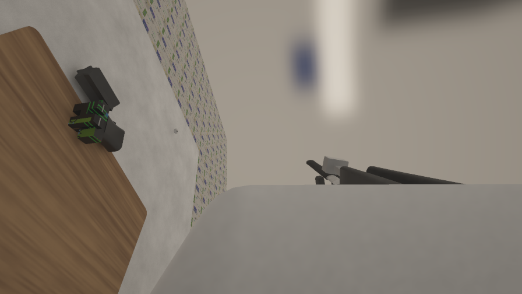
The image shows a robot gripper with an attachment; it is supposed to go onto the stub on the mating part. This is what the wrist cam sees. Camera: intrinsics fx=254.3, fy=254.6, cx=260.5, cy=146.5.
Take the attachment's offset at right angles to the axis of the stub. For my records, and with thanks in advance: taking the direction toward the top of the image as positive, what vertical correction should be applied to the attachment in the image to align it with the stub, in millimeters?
-15 mm
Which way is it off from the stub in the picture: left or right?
Left
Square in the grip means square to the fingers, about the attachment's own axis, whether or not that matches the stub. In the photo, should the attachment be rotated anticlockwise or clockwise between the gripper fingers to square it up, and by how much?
It should be rotated 10° anticlockwise between the fingers.
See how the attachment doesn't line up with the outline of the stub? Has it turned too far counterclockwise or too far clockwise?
clockwise
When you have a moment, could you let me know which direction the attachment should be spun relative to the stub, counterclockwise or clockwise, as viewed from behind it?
Counterclockwise
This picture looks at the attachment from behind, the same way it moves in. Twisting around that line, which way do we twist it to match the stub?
Counterclockwise.
